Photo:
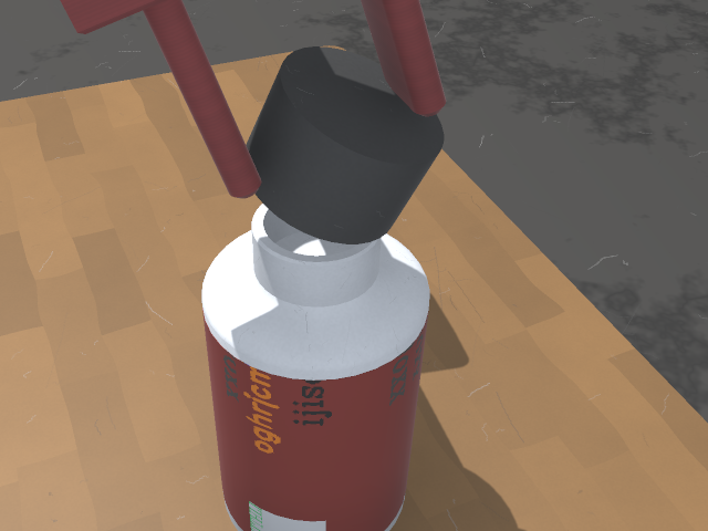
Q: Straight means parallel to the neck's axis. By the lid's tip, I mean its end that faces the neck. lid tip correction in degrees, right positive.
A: 22.3

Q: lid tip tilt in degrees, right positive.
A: -22.3

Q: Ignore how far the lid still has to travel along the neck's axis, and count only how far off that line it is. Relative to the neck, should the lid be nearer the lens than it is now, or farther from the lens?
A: Farther

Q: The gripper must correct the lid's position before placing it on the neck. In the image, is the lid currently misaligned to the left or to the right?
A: To the right

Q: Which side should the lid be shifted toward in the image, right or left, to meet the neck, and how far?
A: Left, 0.8 mm

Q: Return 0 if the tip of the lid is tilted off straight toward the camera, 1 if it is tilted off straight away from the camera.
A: 1

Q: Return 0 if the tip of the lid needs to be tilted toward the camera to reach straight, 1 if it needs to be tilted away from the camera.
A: 0
